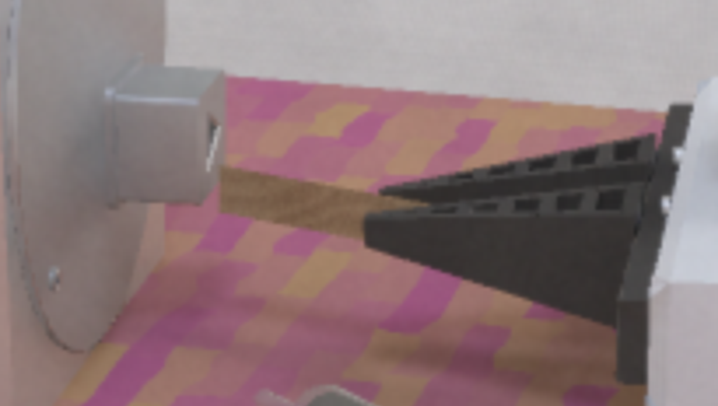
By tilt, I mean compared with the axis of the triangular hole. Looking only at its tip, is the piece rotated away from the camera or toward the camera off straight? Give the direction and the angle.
Away from the camera, 20°
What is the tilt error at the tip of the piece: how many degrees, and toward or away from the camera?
20° away from the camera
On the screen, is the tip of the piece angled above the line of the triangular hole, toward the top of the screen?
Yes
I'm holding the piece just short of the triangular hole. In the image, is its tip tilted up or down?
Up
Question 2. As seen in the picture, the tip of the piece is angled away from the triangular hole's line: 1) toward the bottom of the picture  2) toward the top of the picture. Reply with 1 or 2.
2
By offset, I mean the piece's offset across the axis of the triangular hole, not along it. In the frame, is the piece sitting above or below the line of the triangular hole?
Below
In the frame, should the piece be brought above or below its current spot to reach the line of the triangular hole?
Above
